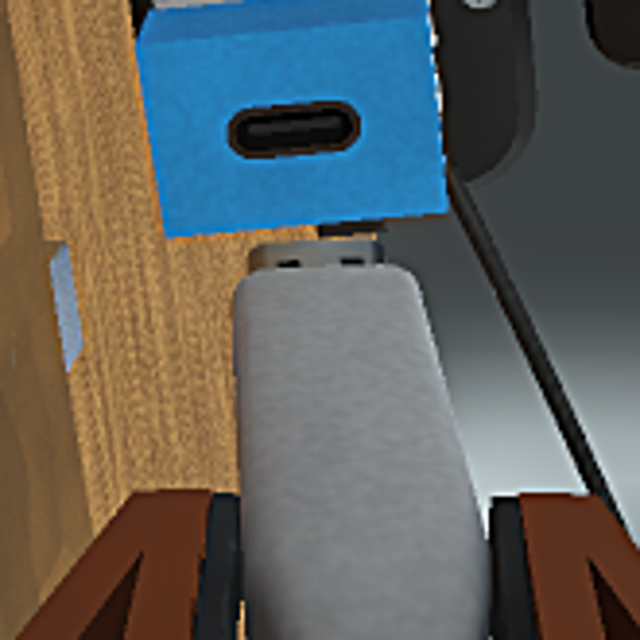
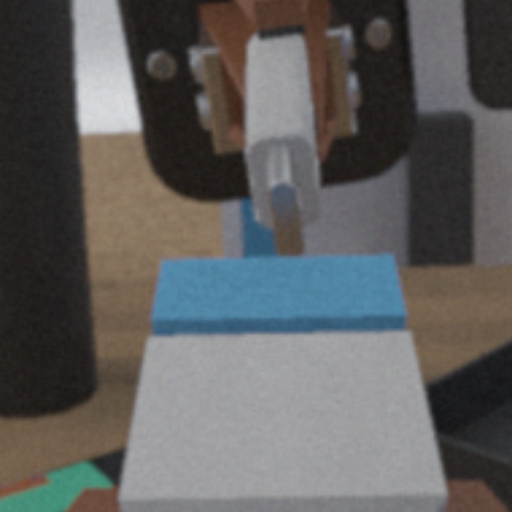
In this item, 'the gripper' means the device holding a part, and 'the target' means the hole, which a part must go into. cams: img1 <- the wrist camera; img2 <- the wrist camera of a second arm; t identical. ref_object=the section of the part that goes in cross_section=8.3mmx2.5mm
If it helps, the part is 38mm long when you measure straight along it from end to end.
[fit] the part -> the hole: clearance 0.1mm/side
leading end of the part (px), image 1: [316, 257]
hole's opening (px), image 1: [293, 129]
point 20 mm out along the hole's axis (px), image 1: [277, 255]
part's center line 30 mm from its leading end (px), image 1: [365, 576]
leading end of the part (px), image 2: [286, 222]
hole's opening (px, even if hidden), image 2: [280, 392]
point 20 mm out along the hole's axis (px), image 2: [277, 262]
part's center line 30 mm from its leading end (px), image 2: [280, 81]
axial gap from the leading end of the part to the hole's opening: 22.6 mm
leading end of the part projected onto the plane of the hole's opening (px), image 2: [291, 360]
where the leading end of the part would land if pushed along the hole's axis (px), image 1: [327, 115]
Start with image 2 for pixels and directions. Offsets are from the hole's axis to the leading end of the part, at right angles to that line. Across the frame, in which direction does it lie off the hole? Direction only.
right
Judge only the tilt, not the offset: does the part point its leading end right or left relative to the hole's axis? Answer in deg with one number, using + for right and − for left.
0
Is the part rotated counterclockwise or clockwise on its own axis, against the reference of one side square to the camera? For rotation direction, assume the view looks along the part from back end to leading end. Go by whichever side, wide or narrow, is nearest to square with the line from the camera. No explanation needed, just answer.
clockwise
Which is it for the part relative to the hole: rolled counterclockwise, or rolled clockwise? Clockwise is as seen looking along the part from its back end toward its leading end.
clockwise
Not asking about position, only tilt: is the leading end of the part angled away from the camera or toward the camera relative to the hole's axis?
away
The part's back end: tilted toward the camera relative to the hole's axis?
yes
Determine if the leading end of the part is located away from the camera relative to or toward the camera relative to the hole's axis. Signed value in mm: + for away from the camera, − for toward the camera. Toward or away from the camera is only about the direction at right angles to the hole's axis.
-2.6
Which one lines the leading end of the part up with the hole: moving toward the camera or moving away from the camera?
away
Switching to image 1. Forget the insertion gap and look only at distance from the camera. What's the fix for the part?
Move it away from the camera.
